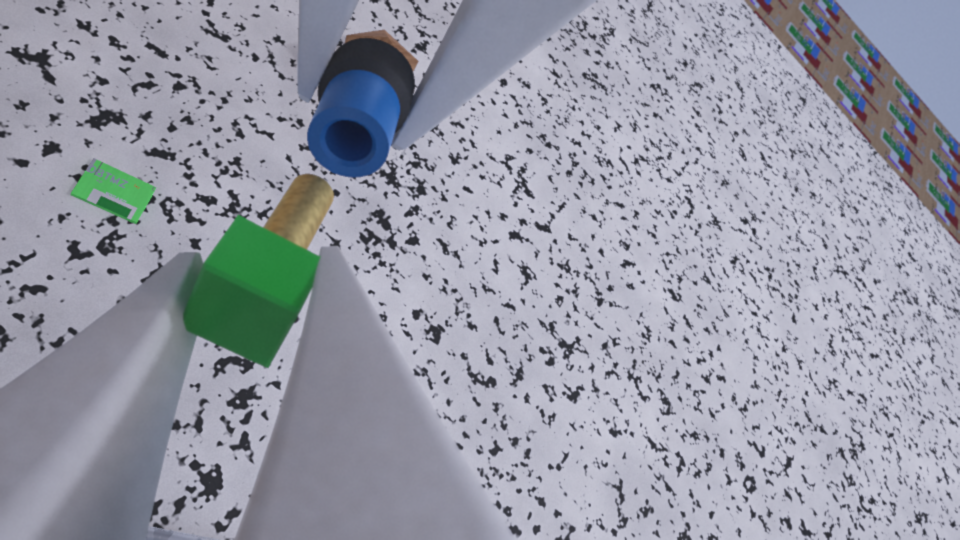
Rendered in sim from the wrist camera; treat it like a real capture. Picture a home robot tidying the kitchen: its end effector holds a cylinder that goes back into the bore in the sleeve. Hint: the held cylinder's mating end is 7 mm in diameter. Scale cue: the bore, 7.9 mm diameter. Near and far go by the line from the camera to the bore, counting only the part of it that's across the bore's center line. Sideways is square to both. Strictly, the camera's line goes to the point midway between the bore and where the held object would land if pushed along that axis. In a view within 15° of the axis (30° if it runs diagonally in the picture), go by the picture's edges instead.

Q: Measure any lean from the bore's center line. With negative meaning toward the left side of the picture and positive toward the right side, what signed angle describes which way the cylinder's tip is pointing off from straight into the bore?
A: +5°
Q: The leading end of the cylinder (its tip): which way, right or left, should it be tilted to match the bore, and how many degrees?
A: Left, 5°
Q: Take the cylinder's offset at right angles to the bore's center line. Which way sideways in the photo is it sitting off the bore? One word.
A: left
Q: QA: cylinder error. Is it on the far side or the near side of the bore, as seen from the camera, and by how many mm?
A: Far side, 6 mm
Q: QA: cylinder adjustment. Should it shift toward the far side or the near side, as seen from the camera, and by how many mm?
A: Near side, 6 mm
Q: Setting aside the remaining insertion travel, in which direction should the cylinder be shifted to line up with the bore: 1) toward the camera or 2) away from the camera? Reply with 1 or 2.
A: 1
